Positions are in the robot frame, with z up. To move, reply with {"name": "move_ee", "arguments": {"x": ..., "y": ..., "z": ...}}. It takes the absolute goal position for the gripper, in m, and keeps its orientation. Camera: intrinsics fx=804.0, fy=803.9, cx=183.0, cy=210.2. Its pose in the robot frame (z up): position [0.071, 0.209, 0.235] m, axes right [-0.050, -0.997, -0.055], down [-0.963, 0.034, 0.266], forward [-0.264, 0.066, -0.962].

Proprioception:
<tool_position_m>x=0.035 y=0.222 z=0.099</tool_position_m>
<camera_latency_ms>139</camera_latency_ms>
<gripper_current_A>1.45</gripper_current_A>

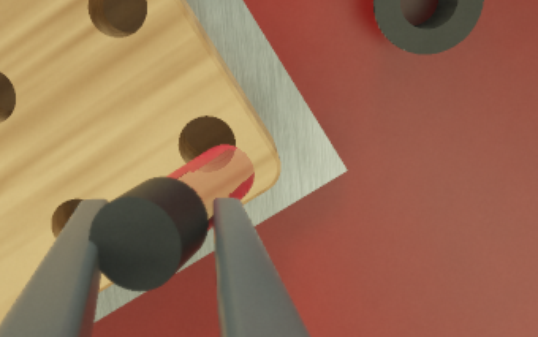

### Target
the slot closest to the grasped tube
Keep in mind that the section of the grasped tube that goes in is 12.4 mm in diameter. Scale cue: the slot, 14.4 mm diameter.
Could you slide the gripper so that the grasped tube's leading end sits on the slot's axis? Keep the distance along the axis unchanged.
{"name": "move_ee", "arguments": {"x": 0.035, "y": 0.227, "z": 0.099}}
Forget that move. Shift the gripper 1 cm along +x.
{"name": "move_ee", "arguments": {"x": 0.045, "y": 0.222, "z": 0.099}}
